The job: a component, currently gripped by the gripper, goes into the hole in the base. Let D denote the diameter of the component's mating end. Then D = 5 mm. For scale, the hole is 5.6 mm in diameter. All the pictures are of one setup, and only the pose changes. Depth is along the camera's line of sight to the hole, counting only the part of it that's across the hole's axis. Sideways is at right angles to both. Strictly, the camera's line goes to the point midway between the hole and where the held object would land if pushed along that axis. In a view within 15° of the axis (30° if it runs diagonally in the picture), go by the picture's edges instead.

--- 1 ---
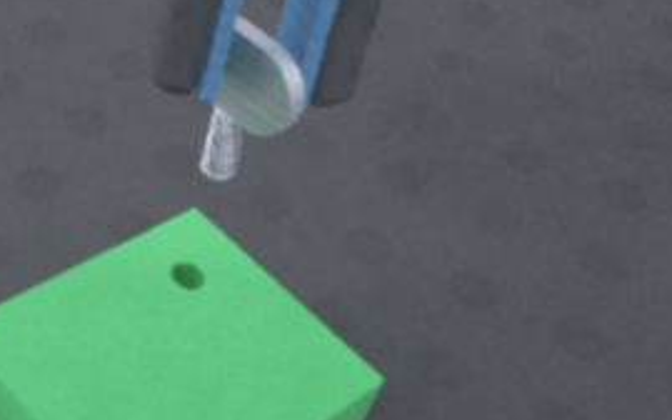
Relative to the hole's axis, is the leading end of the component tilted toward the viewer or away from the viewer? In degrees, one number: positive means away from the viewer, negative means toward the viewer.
+1
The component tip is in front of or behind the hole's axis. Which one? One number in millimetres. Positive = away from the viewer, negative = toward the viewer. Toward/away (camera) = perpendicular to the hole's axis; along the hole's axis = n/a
-5.8
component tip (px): (217, 168)
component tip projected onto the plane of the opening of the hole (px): (170, 296)

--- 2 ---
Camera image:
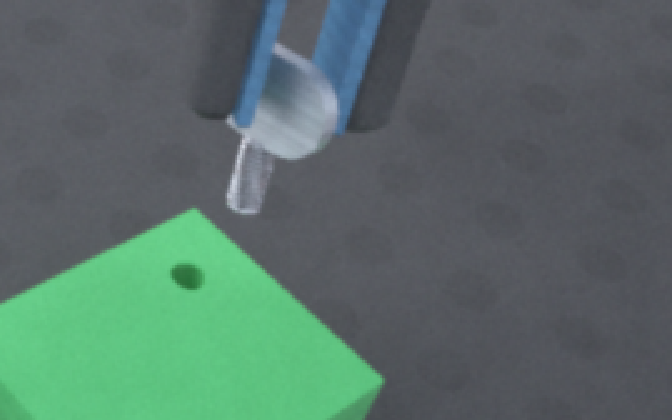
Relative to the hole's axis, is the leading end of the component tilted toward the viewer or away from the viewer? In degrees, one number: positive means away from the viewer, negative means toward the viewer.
-10
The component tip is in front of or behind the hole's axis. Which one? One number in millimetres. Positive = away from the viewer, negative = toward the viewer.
-8.5
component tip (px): (243, 204)
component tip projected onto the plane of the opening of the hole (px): (197, 321)

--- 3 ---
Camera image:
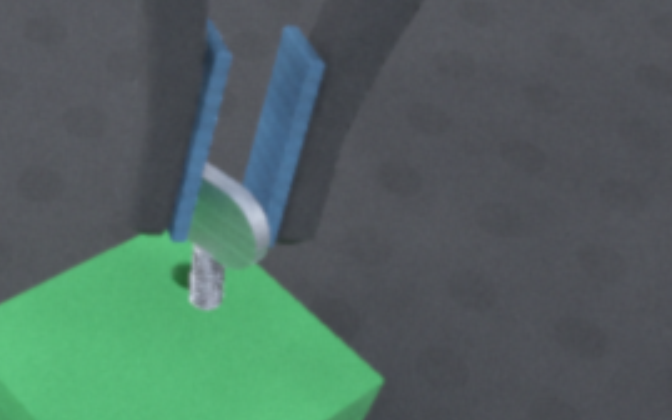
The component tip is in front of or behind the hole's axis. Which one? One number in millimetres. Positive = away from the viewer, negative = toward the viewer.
-8.2
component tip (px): (205, 299)
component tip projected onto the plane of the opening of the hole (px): (198, 319)

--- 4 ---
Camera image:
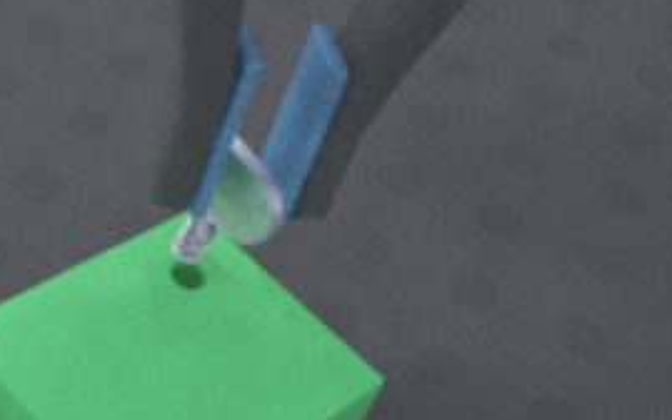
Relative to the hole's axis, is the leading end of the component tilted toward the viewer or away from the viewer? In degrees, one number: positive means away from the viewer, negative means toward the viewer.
+4
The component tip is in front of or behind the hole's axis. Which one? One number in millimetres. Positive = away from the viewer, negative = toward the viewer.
+4.1
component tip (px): (186, 250)
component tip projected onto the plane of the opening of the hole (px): (184, 254)
